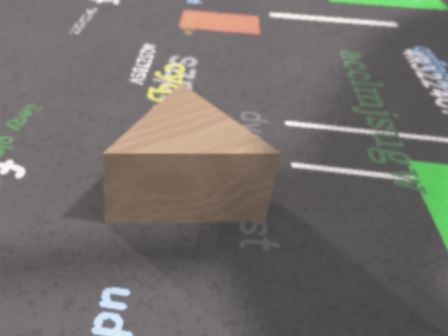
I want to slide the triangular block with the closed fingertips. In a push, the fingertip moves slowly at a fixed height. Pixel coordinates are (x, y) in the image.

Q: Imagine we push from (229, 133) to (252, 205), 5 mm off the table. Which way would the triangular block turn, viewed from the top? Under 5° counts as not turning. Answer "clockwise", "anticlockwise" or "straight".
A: clockwise
